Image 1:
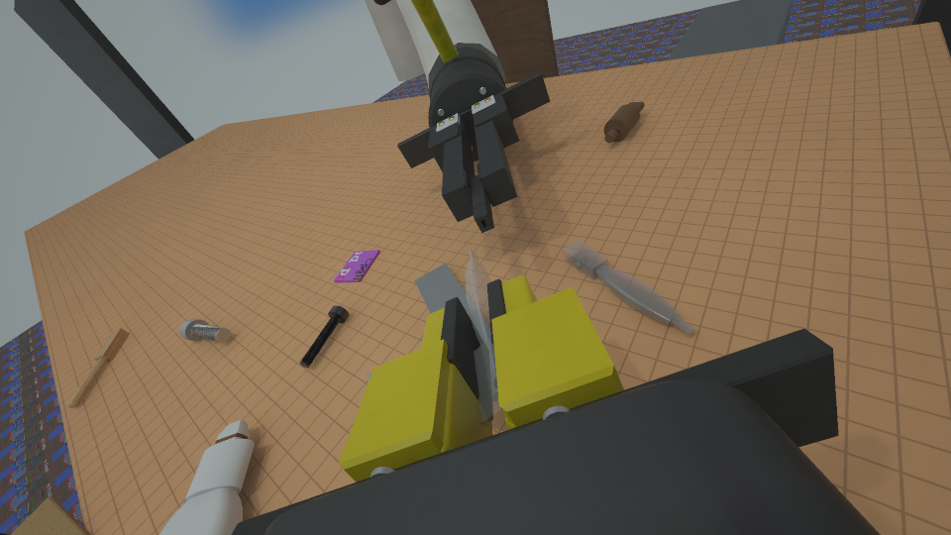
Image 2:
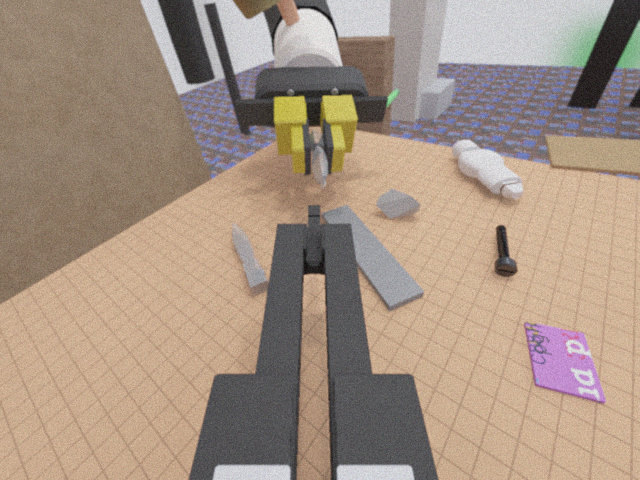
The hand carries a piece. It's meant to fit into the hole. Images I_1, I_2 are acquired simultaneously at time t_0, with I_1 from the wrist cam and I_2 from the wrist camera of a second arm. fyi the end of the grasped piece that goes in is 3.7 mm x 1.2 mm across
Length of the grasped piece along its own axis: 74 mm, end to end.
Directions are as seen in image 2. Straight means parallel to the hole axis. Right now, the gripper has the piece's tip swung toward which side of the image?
Right
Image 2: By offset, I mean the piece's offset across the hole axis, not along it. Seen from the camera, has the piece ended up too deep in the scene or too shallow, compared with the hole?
Too shallow
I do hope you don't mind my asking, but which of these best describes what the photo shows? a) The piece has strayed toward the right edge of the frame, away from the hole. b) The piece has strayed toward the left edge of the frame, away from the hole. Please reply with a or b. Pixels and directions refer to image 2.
a
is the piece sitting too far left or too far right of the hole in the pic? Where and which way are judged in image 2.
too far right
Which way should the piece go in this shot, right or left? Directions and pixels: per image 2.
It should go left.
